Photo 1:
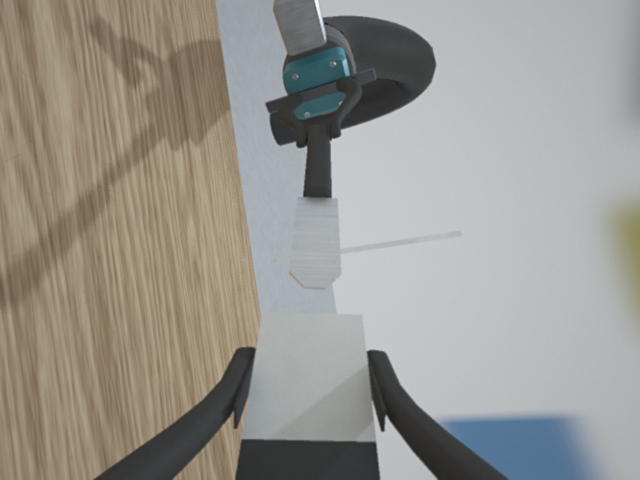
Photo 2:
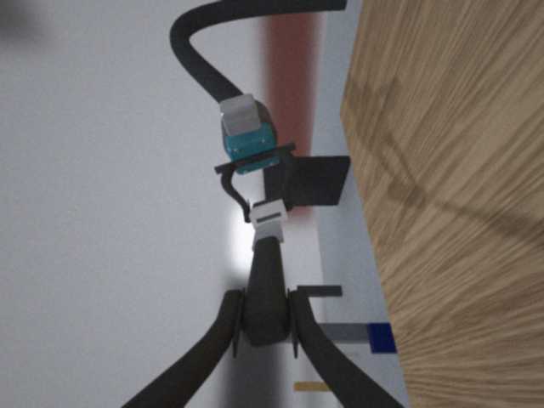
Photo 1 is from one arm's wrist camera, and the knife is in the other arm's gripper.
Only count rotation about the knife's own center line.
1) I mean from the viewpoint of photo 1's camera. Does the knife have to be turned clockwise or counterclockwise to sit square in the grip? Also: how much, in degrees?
counterclockwise, 18 deg

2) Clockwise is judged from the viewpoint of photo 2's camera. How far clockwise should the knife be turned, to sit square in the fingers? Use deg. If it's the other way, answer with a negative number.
18
